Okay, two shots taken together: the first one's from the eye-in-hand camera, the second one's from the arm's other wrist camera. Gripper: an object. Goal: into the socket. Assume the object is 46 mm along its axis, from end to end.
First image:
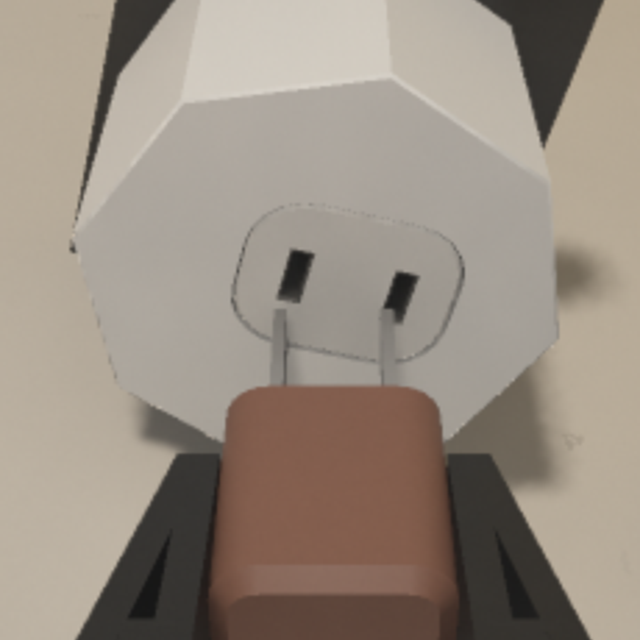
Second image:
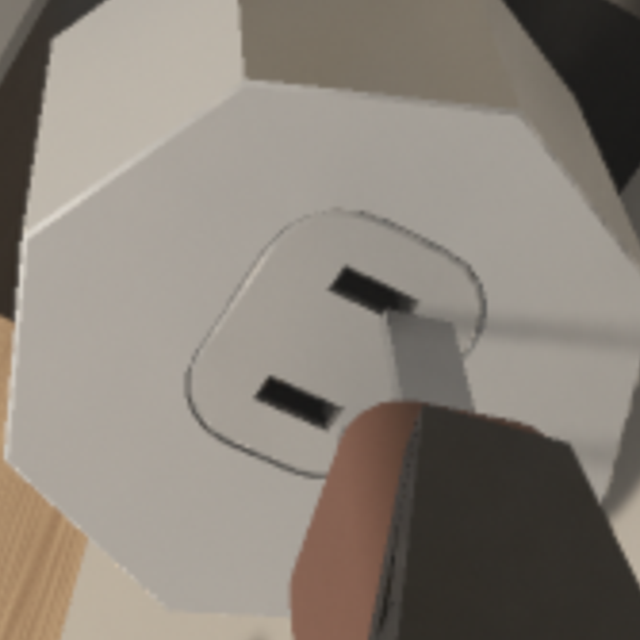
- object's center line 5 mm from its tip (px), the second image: (400, 412)
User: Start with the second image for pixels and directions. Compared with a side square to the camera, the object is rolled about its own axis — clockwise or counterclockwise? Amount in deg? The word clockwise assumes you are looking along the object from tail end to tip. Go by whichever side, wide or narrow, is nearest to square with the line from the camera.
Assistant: clockwise, 26°
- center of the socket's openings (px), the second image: (336, 350)
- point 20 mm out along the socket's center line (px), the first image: (349, 401)
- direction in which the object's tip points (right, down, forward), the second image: [-0.12, -0.47, 0.87]
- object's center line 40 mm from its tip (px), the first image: (333, 590)
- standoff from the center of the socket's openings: 0 mm
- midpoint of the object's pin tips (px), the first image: (333, 326)
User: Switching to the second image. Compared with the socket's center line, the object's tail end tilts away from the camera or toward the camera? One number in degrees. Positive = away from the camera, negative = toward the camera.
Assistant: 0
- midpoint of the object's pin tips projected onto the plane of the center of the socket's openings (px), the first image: (333, 326)
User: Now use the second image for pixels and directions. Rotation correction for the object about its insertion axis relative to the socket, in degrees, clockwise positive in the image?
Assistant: +15
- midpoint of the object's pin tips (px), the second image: (394, 379)
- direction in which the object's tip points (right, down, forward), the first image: [0.00, -0.55, 0.83]
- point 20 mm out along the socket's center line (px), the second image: (355, 492)
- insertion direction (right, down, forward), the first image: [0.00, -0.55, 0.83]
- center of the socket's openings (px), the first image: (347, 287)
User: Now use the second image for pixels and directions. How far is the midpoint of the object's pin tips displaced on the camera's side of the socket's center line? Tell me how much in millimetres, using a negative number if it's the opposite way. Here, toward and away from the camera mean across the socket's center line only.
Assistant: -4
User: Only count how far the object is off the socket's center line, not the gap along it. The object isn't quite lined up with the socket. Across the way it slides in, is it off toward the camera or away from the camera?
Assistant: away
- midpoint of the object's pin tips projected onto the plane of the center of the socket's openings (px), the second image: (394, 378)
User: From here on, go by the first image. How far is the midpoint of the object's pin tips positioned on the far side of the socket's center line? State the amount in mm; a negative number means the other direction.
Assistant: 6
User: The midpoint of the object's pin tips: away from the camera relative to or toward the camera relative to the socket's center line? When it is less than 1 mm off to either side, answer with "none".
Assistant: away
